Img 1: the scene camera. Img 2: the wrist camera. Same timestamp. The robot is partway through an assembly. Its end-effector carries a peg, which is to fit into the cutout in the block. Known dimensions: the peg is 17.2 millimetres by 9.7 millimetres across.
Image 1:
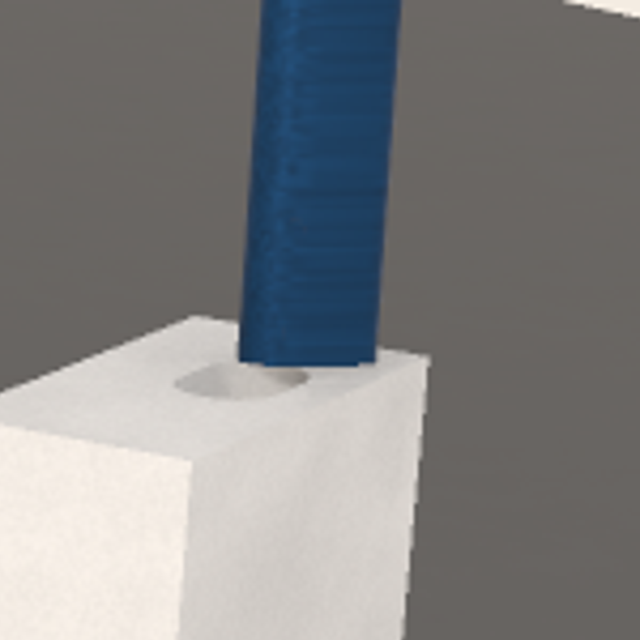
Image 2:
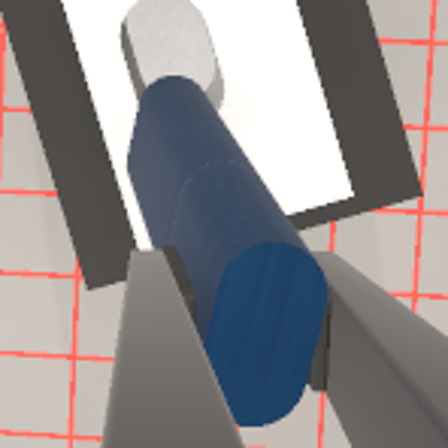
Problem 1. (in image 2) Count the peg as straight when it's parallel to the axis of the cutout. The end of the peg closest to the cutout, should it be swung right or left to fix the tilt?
It should be swung right.
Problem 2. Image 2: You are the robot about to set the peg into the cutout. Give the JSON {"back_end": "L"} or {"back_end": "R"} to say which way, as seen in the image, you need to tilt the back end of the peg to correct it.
{"back_end": "L"}
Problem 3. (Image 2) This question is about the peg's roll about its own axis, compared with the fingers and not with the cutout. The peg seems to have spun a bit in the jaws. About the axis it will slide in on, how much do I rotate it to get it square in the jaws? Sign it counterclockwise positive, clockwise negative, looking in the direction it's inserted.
11°
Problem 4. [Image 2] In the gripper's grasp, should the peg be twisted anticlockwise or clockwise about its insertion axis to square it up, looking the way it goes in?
Anticlockwise
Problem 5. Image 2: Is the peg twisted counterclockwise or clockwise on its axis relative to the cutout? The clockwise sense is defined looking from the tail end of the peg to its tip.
Clockwise
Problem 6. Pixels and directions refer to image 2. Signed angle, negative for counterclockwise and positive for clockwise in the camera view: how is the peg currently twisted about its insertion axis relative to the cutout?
29°
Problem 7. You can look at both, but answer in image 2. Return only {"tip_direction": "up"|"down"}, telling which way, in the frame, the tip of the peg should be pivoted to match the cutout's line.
{"tip_direction": "down"}
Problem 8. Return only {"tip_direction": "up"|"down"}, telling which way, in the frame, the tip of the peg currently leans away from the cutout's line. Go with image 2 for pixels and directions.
{"tip_direction": "up"}
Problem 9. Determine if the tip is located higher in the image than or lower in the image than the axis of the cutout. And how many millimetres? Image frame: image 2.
10.0 mm lower
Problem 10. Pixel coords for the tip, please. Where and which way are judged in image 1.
(306, 361)
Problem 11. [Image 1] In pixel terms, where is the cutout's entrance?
(242, 380)
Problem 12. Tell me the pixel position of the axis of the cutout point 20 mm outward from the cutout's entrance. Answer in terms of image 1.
(256, 206)
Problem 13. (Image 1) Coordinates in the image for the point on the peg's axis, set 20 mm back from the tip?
(318, 185)
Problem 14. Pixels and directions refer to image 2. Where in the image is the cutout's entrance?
(172, 63)
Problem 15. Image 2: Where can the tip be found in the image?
(167, 136)
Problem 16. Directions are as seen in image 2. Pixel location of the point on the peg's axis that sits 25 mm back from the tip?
(187, 178)
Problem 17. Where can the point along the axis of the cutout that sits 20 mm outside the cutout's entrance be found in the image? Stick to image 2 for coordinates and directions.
(173, 76)
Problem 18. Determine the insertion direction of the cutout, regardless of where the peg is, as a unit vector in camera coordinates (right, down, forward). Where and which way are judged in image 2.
[0.11, -0.12, 0.99]
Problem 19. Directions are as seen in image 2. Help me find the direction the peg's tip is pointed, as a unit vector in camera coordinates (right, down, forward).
[0.02, -0.20, 0.98]
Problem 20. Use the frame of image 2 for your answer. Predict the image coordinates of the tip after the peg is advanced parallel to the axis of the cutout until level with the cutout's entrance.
(167, 135)
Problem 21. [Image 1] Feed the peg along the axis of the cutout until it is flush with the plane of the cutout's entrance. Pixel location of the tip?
(305, 369)
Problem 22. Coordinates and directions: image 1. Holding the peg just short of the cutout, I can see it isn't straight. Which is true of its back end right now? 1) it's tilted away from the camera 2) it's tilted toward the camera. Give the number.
1
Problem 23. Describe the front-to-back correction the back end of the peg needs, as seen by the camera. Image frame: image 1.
Leaning toward the camera
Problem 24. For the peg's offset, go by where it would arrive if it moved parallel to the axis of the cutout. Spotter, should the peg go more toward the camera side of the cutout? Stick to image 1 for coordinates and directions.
Yes
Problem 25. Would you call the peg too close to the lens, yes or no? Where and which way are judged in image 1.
No
